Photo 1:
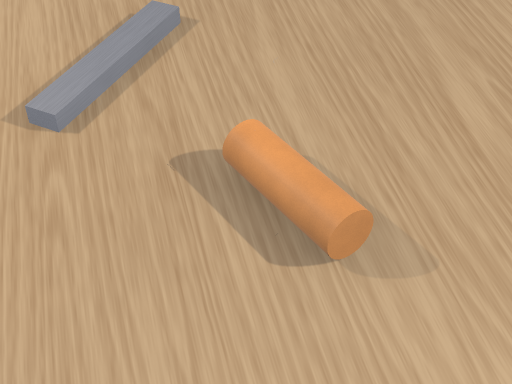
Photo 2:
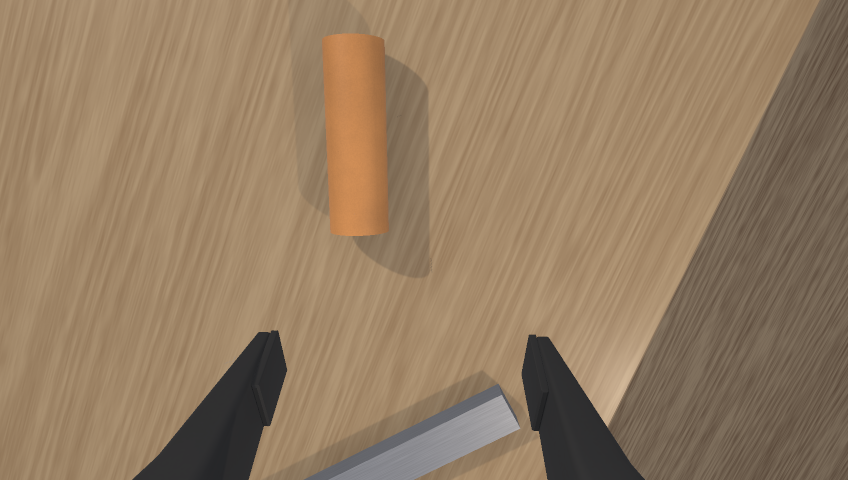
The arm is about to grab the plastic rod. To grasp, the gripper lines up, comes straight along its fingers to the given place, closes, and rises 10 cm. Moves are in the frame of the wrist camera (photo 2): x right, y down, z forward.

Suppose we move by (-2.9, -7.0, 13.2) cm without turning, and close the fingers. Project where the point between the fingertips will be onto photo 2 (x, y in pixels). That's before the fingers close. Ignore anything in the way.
(360, 172)

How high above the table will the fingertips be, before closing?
1.1 cm

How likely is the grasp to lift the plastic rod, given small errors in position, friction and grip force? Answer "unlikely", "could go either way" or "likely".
likely
